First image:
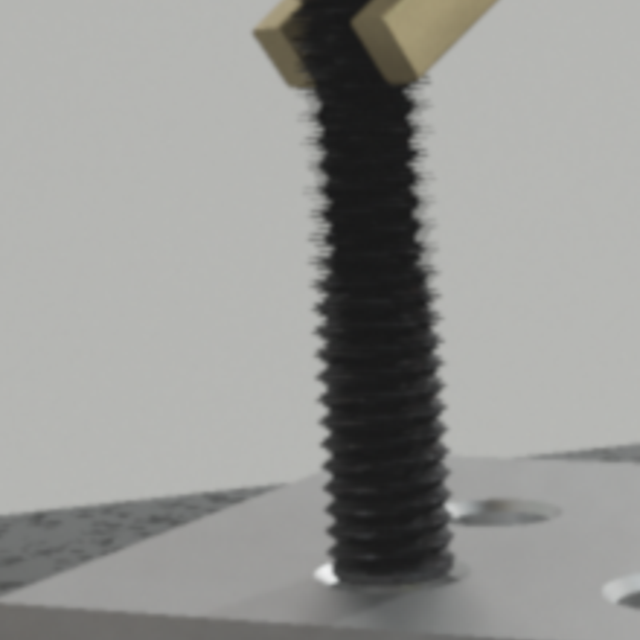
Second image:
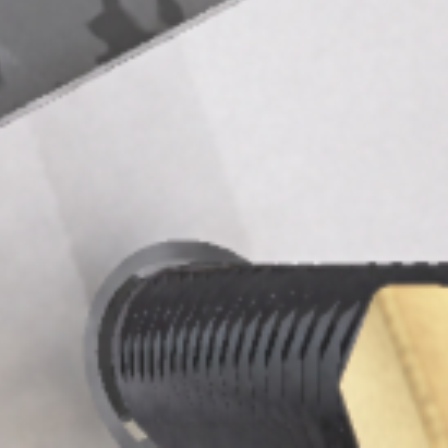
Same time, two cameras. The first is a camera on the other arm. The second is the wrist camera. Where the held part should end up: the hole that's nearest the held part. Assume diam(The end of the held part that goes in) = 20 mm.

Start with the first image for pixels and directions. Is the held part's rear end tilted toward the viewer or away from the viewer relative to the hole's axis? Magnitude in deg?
0°
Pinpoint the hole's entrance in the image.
(393, 572)
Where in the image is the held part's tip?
(392, 571)
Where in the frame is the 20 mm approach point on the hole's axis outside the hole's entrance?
(386, 446)
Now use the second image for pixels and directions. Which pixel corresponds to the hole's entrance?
(198, 362)
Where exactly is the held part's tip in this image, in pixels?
(200, 362)
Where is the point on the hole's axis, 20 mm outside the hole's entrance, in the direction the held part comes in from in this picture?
(268, 378)
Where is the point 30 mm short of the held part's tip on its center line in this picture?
(313, 383)
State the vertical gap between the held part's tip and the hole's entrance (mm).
0.2 mm
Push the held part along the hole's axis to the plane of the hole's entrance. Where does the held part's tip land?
(199, 361)
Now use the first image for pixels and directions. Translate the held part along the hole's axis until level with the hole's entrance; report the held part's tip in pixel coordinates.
(392, 572)
